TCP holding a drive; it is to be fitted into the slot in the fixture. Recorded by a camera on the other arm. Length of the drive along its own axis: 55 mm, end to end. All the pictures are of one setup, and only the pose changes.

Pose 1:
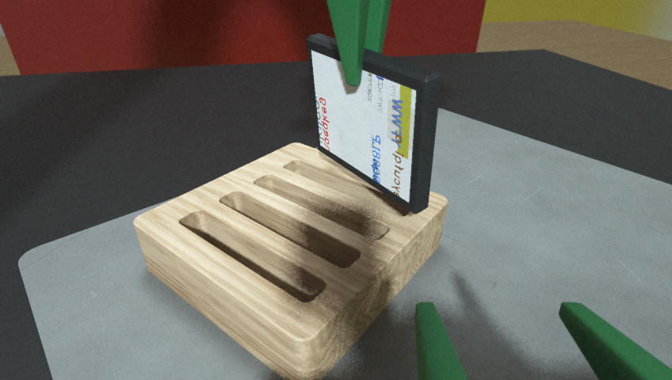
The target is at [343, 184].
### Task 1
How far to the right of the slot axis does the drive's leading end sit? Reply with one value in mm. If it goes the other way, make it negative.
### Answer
10.3
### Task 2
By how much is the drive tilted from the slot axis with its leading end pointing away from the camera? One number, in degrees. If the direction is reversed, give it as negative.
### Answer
5
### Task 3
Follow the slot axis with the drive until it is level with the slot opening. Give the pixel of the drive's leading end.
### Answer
[365, 192]
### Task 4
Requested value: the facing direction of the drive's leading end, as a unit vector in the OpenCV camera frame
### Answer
[0.06, 0.80, 0.60]
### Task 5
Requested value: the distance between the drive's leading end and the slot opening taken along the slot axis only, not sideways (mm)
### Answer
8.3 mm

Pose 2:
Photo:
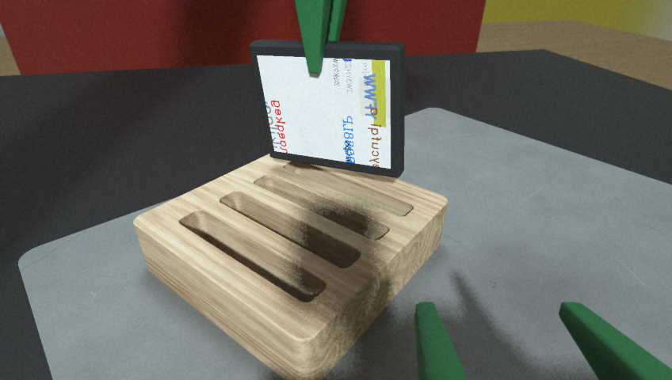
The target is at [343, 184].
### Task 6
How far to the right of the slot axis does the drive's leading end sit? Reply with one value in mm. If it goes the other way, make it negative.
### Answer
-4.8
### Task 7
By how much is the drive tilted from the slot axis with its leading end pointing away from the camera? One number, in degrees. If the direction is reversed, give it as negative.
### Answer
1
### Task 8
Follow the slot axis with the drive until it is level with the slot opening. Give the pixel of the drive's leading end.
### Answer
[333, 180]
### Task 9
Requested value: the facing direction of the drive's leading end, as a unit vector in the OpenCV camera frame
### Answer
[0.08, 0.84, 0.54]
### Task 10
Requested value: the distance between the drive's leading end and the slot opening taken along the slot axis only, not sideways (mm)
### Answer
8.0 mm

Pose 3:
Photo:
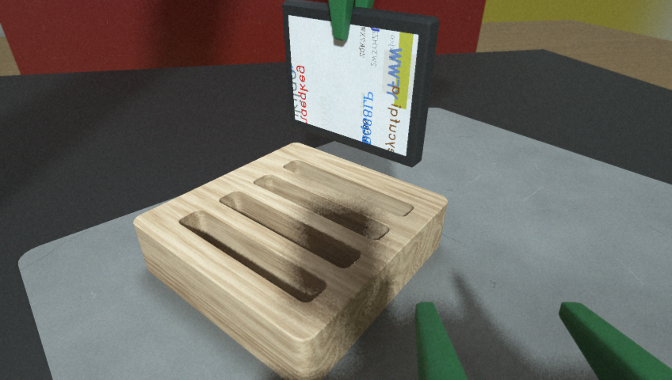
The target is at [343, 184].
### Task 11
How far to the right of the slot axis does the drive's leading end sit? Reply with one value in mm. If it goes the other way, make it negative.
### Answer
2.6
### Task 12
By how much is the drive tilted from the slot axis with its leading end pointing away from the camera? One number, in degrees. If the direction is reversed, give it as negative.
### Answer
2
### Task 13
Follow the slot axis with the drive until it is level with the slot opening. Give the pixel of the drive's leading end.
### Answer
[348, 184]
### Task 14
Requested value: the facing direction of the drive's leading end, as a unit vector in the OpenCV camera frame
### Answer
[0.00, 0.83, 0.55]
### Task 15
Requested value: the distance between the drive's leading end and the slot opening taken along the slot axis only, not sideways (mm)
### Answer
20.9 mm
